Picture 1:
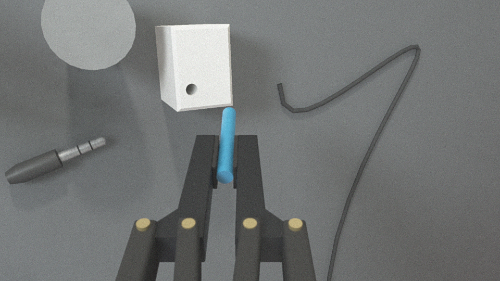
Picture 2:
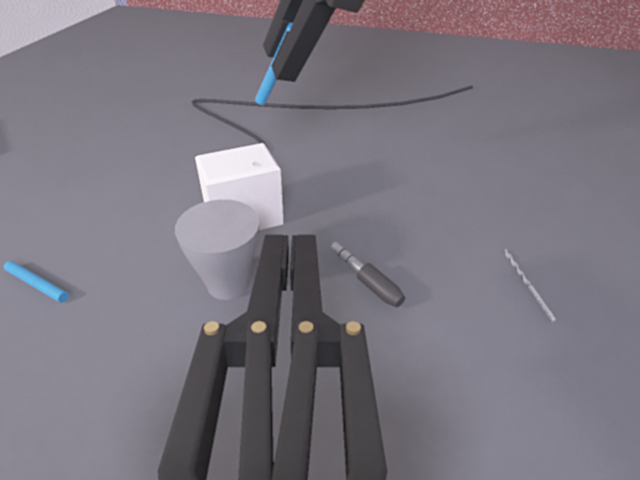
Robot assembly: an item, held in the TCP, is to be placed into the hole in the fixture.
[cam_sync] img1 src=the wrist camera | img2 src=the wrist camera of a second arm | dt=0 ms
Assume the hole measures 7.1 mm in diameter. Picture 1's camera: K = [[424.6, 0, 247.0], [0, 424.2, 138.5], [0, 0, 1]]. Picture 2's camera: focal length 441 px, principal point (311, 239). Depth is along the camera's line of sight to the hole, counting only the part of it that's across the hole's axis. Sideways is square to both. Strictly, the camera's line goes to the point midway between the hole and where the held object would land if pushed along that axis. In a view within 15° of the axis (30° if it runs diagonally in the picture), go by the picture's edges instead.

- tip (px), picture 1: (229, 113)
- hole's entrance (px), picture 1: (191, 89)
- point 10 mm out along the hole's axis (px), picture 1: (196, 92)
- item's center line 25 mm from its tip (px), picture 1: (227, 140)
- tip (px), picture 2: (260, 100)
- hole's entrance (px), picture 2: (257, 163)
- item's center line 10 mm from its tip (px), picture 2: (266, 88)
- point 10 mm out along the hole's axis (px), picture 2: (256, 150)
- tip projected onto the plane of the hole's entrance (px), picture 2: (264, 154)
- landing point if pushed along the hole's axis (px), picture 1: (207, 101)
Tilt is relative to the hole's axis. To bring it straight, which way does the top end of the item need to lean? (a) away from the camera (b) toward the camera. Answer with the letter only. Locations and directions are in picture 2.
a
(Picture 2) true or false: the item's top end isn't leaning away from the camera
true
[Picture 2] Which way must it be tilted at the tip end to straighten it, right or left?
right
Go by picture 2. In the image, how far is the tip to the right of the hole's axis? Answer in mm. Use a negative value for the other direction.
5.3
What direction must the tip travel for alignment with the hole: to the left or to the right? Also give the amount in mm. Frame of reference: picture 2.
5.3 mm left
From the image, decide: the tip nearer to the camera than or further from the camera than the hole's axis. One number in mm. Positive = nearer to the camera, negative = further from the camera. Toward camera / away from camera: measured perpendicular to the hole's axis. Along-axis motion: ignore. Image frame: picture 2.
-10.5
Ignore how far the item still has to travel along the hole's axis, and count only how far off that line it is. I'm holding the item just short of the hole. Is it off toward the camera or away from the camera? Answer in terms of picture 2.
It's off away from the camera.
